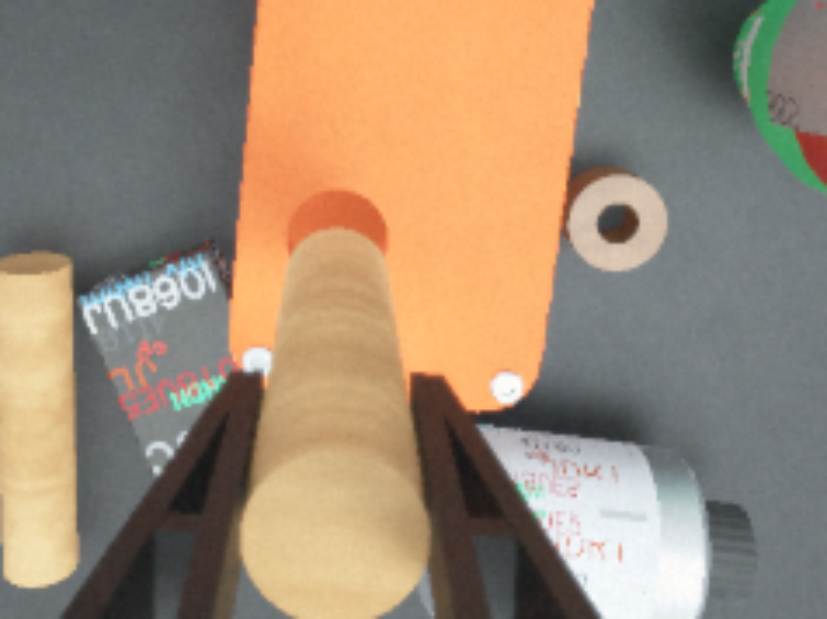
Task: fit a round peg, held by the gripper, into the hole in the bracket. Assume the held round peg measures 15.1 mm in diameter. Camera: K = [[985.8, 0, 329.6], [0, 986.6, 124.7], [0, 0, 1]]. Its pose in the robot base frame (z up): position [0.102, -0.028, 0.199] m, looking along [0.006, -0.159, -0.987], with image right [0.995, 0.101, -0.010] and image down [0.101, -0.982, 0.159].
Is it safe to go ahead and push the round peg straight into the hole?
Yes. It's lined up and straight, so push it straight in.

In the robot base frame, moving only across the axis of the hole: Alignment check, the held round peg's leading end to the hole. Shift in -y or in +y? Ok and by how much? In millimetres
+y, 0.4 mm

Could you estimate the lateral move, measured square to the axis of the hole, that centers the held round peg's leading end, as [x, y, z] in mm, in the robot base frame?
[0.0, 0.4, 0.0]

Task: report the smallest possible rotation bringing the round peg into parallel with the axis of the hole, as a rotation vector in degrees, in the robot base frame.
[0, 0, 0]
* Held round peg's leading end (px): (336, 278)
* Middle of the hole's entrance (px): (337, 239)
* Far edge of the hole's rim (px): (336, 288)
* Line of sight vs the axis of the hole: 16°
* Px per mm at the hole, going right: 6.1
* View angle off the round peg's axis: 18°
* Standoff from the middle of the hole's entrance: 19.3 mm
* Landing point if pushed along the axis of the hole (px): (337, 241)
